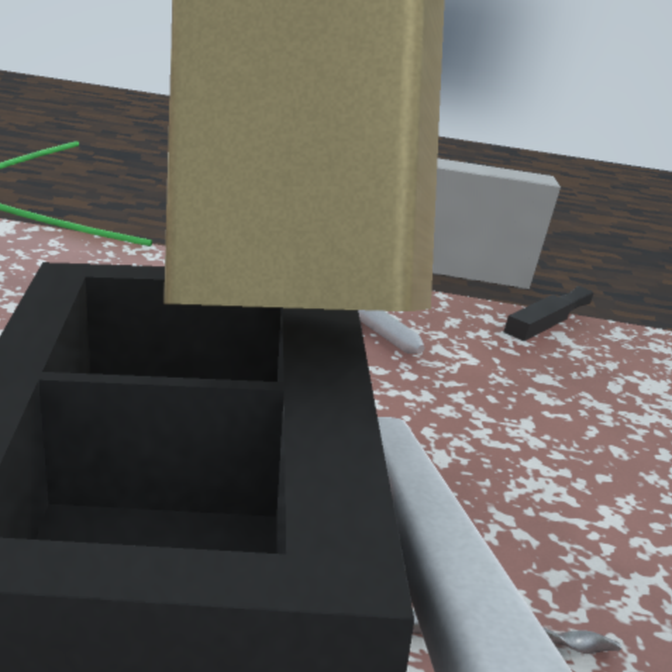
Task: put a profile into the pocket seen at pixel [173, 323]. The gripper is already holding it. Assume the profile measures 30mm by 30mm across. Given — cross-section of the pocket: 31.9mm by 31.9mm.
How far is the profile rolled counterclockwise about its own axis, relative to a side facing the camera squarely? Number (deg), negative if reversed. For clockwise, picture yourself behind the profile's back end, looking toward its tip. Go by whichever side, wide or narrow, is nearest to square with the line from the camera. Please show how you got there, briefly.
Across its tip, its midline runs from (197, 302) to (422, 310)
Square to the camera, that would run from (192, 302) to (422, 309)
So it's rolled about 12° clockwise
=> -12
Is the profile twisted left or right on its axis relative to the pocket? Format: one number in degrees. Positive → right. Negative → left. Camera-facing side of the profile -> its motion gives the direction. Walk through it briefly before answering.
Across its tip, its midline runs from (197, 302) to (422, 310)
Matched to the pocket, that would run from (192, 302) to (421, 309)
So it's rolled about 15° left
=> -15
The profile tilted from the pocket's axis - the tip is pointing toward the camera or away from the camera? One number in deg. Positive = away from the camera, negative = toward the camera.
-24
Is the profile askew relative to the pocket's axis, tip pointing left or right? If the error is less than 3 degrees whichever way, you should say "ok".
ok
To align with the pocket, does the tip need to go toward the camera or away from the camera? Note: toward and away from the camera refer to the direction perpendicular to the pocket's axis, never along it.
Away
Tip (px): (305, 306)
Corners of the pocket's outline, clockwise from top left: (85, 276), (282, 283), (283, 382), (42, 371)
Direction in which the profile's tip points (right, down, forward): [-0.03, 1.00, 0.06]
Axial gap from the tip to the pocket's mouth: 7.9 mm
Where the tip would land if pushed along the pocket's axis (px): (301, 359)
